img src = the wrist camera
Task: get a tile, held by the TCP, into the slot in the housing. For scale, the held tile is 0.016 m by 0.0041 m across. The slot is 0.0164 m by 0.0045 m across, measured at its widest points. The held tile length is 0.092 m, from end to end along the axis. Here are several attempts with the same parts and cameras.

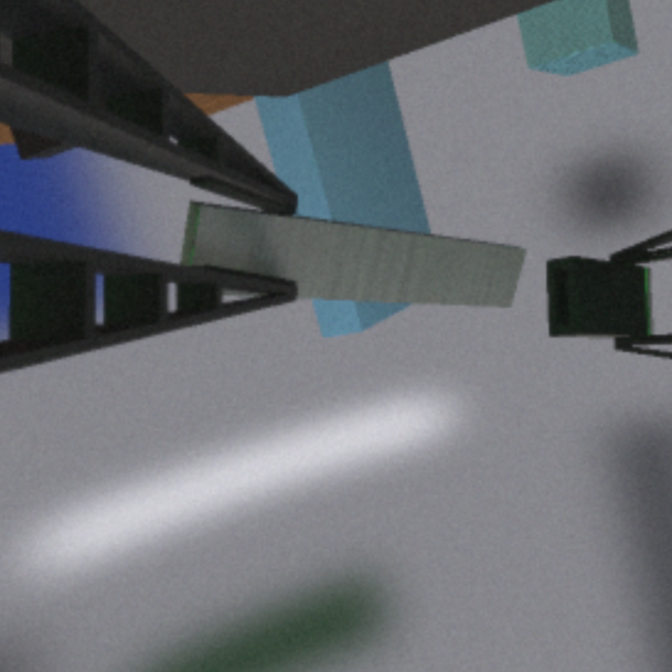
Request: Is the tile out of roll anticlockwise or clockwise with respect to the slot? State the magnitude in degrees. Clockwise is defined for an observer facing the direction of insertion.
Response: 23.0 degrees clockwise
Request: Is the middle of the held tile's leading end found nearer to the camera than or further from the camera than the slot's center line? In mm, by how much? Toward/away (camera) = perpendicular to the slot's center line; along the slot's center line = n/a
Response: 0.7 mm further
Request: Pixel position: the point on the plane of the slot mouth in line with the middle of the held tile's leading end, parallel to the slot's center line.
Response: [561, 281]
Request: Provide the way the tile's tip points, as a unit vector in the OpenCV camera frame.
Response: [0.70, 0.00, 0.71]
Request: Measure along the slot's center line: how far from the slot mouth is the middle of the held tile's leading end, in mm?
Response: 21.2 mm

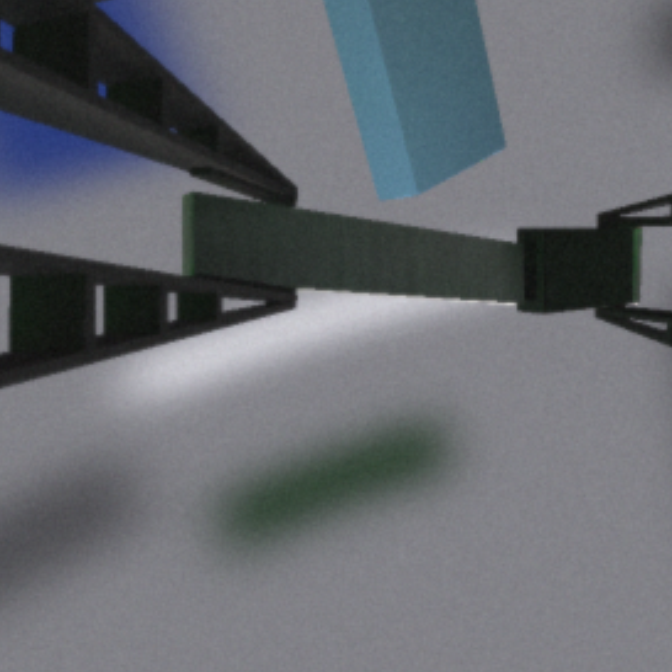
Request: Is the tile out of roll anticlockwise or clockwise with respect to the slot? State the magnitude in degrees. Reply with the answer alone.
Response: 8.2 degrees anticlockwise
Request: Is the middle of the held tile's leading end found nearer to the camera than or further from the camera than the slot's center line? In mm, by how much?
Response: 1.6 mm further
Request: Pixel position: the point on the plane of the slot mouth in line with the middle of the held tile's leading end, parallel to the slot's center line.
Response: [526, 274]
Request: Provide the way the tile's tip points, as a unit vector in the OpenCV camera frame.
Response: [0.72, 0.02, 0.70]
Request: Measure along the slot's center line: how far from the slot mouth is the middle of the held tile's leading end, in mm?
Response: 3.1 mm
